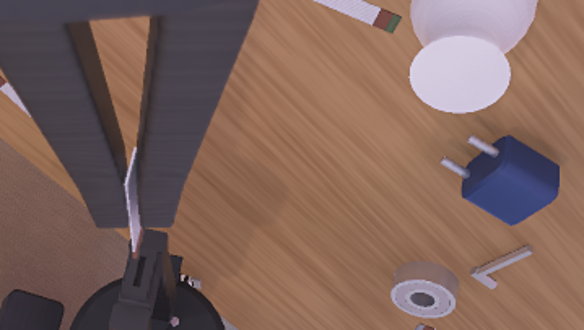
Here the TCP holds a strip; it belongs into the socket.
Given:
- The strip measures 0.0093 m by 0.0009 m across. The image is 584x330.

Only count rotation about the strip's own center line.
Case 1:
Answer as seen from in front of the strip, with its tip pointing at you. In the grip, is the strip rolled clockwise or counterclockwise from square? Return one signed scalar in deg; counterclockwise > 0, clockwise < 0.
13
